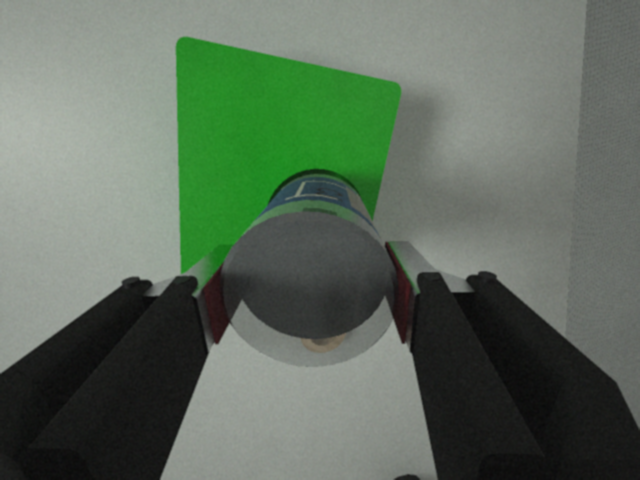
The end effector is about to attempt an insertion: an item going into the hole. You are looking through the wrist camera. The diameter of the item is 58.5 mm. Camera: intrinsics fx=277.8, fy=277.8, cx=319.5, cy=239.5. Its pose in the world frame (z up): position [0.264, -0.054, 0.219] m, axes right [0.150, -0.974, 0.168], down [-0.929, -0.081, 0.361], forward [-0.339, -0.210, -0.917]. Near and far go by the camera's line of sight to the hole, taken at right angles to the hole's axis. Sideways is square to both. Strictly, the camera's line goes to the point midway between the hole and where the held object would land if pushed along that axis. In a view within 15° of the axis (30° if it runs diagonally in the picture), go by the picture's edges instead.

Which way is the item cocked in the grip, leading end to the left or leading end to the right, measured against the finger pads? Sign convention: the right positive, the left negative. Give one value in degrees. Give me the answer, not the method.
0

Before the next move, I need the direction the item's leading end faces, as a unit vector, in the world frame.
[0.02, -0.20, -0.98]

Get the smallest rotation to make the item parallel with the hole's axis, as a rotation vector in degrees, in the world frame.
[11, 1, 0]

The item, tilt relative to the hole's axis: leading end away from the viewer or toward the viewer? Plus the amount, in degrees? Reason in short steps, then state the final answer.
Leading end at (318, 223)
50 mm back along its center line: (313, 257)
If it were straight, that would be at (336, 258)
The difference has a component of 9.9 px toward the viewer
At about 2.05 px/mm, that's 9.9 / 2.05 = 4.8 mm
Its rear end leans asin(4.8 / 50) = 6° that way, so its leading end points away from the viewer
So: Away, 6°

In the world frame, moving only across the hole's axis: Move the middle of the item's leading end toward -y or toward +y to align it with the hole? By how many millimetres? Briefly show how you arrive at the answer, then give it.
Move to the right ≈ 0.0 mm, along [0.57, -0.82, 0.00]
Move away from the viewer ≈ 0.1 mm, along [-0.82, -0.57, 0.00]
y: 0.0 × -0.82 + 0.1 × -0.57 = -0.1 mm
So: -y, 0.1 mm

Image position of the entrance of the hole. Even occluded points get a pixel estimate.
(316, 219)

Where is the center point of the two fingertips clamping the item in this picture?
(313, 266)

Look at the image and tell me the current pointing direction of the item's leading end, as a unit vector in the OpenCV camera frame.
[0.03, -0.36, 0.93]

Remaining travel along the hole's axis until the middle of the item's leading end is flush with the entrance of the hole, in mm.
7.0 mm

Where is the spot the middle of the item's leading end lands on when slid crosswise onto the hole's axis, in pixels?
(318, 223)

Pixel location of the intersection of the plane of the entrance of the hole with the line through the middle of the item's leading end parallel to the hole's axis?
(316, 219)
